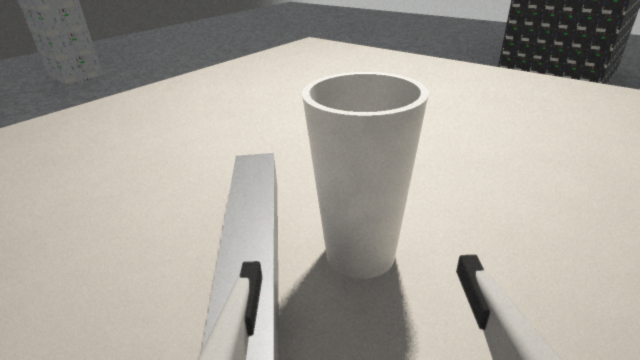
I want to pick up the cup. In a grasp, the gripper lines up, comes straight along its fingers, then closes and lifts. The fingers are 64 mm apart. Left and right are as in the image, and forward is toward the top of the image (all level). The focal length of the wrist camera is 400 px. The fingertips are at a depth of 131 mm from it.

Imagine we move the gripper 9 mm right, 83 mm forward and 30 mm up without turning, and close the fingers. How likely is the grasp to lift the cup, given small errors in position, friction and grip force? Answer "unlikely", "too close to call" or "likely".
too close to call
